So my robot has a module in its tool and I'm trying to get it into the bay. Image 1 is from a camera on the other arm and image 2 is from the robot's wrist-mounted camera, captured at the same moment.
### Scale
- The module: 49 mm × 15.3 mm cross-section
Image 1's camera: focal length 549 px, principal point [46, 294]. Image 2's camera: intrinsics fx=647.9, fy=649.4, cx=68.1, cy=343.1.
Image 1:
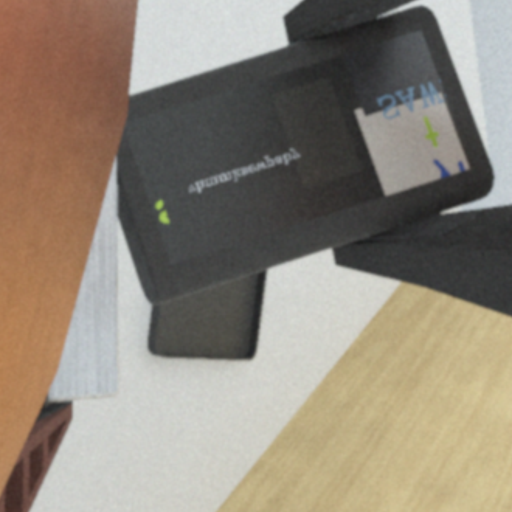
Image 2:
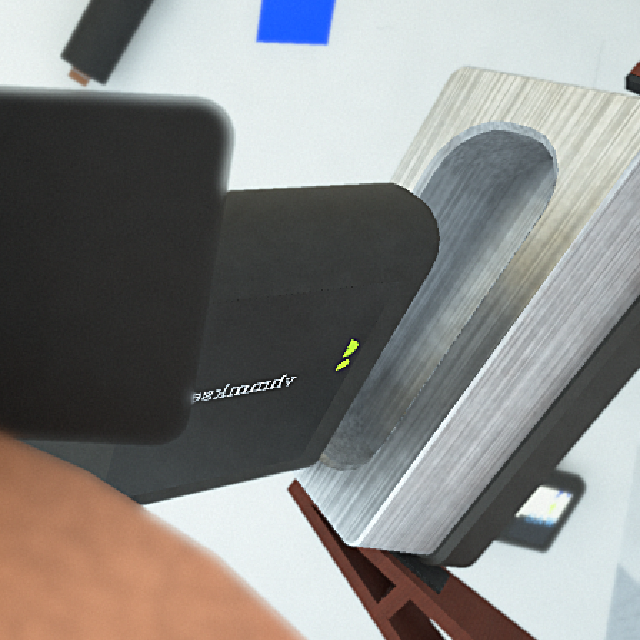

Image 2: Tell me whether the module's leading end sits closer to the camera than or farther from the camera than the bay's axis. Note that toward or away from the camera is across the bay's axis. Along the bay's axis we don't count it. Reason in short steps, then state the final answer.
Image 2: tip at [338, 340], bay at [403, 307]
Image 1: tip at [120, 208], bay at [94, 241]
Let g be the gap along the axis, d the offset away from image 2's camera, and s the offset downward in image 2
s ≈ 7.4 mm
In image 2 it looks 6.5 mm out along the axis: 0.69 g + 0.72 d - 0.04 s = 6.5
In image 1 it looks 6.3 mm out along the axis: 0.96 g - 0.28 d + 0.08 s = 6.3
Solving: g = 6.8 mm, d = 2.9 mm
So: farther
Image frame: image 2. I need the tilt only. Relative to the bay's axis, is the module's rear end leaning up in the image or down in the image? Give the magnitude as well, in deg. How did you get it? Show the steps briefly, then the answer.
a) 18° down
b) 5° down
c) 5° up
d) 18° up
Tip at [338, 340]
20 mm back along its center line: [225, 358]
If it were straight, that would be at [227, 311]
The difference has a component of 44.9 px down in the image
At about 7.18 px/mm, that's 44.9 / 7.18 = 6.3 mm
Its rear end leans asin(6.3 / 20) = 18° that way, so its tip points up in the image
So: a
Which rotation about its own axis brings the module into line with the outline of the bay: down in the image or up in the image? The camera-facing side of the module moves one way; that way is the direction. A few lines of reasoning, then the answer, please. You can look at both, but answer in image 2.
Across its tip, its midline runs from [310, 312] to [368, 372]
Matched to the bay, that would run from [307, 318] to [372, 365]
So it's rolled about 10° down in the image
So: up
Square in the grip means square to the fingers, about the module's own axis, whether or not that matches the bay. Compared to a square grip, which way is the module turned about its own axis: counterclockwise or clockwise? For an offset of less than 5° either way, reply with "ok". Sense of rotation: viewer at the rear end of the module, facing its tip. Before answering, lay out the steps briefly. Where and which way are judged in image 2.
Across its tip, its midline runs from [310, 312] to [368, 372]
Square in the fingers, that would run from [307, 321] to [372, 362]
So it's rolled about 14° clockwise
So: clockwise
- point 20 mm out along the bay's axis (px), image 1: [173, 240]
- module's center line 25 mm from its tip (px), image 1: [219, 176]
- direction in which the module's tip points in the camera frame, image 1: [-0.95, 0.31, -0.03]
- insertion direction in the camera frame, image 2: [0.92, 0.20, 0.35]
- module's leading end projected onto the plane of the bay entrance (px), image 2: [372, 349]
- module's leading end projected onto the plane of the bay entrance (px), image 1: [92, 208]
